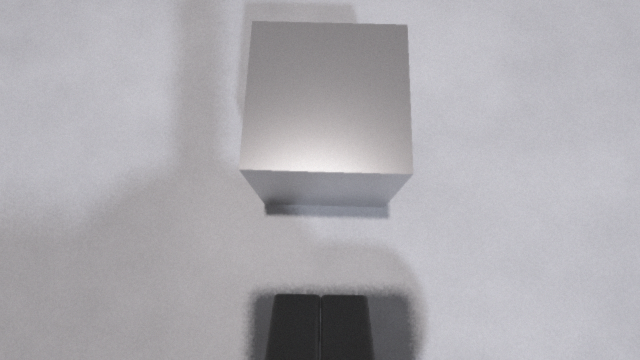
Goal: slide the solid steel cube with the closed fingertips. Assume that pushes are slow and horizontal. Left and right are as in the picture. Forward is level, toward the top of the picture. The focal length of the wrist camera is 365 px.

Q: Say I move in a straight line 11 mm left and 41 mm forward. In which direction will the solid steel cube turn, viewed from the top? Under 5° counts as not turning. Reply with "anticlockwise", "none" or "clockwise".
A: clockwise

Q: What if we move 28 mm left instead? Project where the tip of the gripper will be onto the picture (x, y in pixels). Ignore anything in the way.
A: (225, 303)

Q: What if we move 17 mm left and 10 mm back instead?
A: (261, 340)
